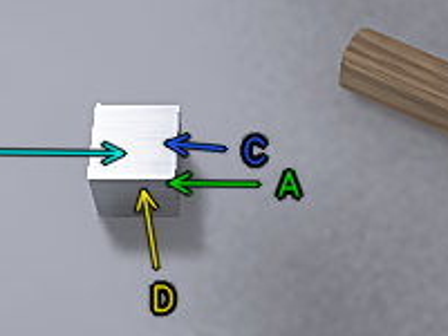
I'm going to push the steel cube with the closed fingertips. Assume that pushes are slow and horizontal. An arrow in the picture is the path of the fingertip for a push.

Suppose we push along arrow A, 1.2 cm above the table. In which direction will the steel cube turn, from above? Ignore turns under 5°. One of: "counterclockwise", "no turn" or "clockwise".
clockwise

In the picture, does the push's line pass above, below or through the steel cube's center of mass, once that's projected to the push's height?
Below it

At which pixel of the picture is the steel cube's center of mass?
[138, 161]

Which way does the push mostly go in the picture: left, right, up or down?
left
